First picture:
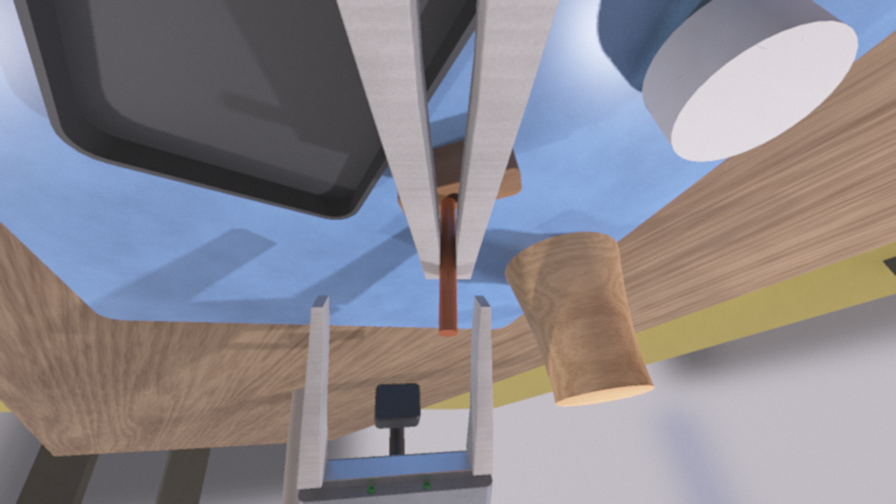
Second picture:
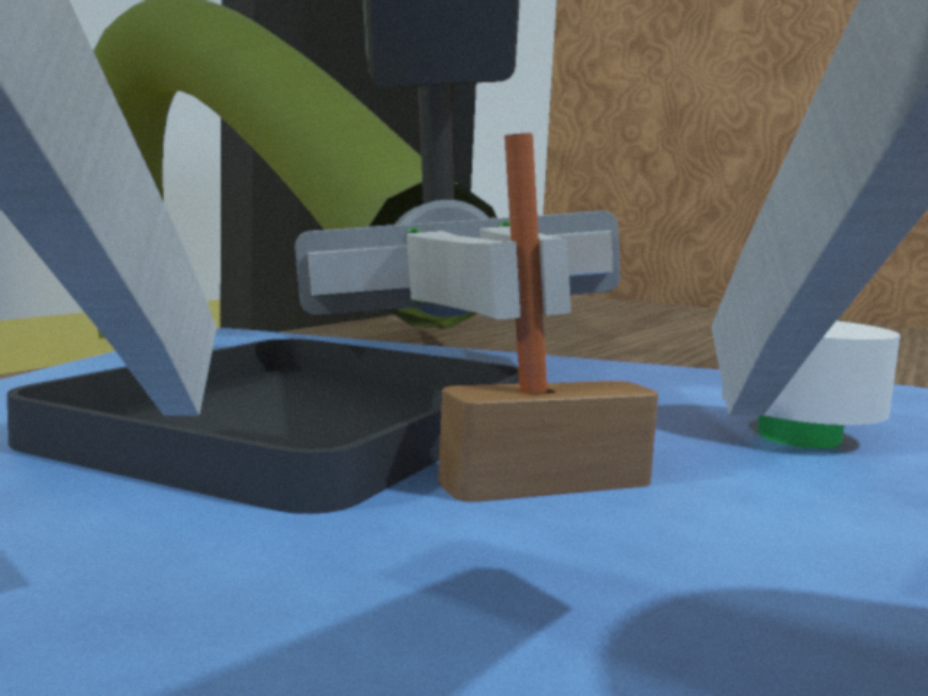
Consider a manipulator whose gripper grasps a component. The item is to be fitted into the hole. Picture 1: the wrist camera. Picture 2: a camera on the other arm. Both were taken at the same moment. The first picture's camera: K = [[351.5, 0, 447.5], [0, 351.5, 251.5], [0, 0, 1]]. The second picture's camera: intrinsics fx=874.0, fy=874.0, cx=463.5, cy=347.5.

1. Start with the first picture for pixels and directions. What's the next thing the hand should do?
Tilt the component's back end 6 deg right and 3 deg farther from the camera, pivoting on its leading end. Shift the component 3 mm right and 2 mm closer to the camera. Then push it straight in.
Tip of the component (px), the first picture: (447, 202)
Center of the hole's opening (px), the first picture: (453, 198)
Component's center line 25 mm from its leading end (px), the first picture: (447, 248)
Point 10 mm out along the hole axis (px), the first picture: (456, 216)
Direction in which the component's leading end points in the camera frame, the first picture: [0.00, -0.83, 0.56]
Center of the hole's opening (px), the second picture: (541, 390)
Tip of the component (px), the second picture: (533, 390)
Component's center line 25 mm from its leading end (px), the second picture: (527, 288)
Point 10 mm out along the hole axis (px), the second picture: (544, 351)
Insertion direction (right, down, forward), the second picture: [-0.05, 0.99, 0.16]
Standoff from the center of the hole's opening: 1 mm
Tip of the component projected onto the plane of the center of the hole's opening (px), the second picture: (533, 392)
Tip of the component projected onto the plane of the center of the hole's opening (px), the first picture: (447, 201)

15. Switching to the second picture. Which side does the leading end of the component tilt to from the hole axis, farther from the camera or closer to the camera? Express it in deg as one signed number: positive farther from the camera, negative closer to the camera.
-1
